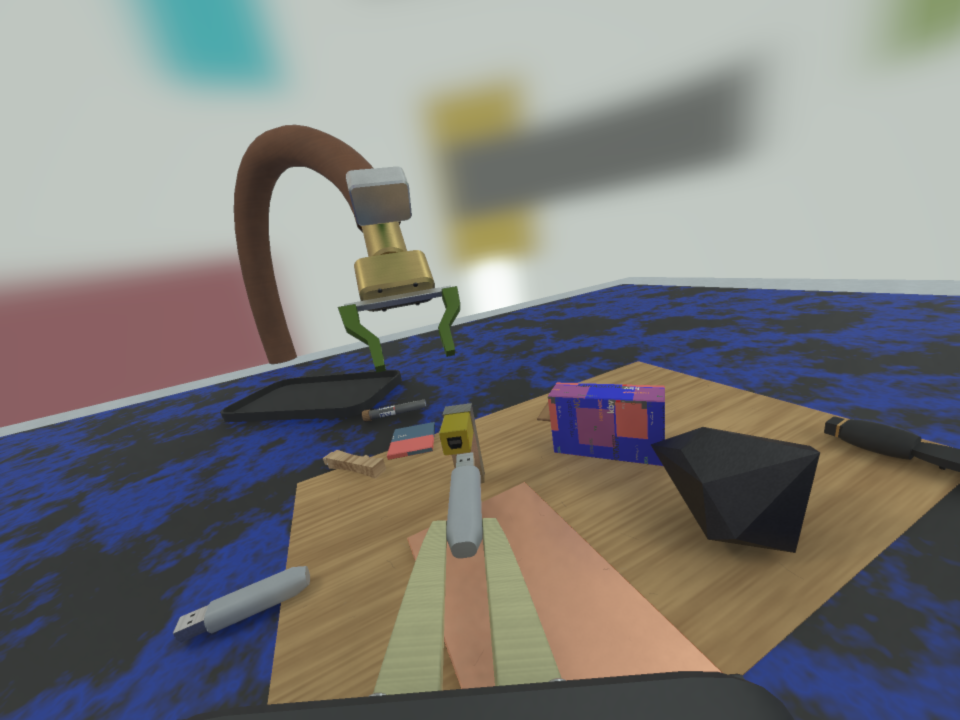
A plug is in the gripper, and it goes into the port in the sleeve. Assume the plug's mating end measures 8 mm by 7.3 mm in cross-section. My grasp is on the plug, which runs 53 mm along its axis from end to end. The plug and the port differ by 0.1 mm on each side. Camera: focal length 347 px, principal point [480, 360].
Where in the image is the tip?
[466, 459]

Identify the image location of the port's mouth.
[454, 442]

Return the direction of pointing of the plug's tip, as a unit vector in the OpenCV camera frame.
[-0.02, -0.30, 0.95]

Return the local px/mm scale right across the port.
1.8

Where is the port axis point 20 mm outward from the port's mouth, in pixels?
[450, 464]

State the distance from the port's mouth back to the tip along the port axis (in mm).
22.9

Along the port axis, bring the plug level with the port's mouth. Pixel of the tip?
[469, 435]

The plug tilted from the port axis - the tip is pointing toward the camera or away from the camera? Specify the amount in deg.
1° away

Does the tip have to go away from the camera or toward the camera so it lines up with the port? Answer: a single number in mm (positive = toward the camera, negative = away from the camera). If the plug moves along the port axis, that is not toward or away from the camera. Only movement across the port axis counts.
-6.4

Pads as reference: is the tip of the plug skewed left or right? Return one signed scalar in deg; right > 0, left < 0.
2

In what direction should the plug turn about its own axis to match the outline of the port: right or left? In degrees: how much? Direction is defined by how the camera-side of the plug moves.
1° left

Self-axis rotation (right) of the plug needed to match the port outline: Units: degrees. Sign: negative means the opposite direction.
-1

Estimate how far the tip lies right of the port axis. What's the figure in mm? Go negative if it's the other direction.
7.3
